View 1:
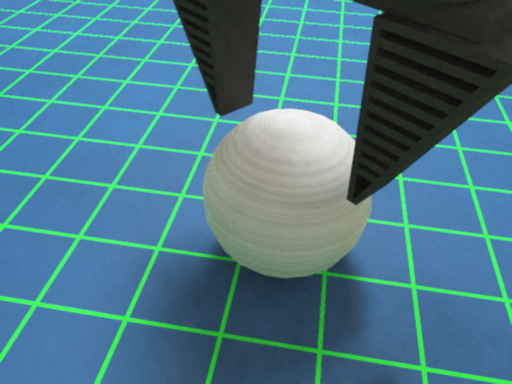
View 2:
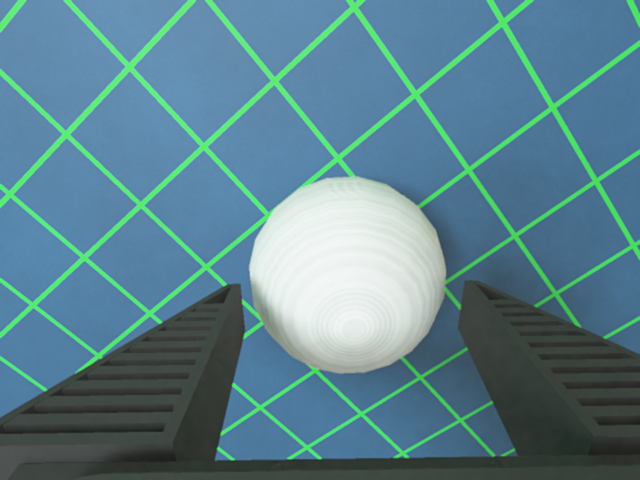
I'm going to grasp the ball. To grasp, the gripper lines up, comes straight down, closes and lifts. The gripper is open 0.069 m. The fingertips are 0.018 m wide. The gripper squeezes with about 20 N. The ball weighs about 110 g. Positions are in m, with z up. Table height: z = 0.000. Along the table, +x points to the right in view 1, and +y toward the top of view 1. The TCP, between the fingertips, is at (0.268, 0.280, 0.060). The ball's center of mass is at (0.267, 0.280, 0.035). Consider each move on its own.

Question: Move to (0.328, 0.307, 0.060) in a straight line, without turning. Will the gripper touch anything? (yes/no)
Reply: no

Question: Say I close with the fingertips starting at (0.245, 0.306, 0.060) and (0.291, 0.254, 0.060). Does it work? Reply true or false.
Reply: false
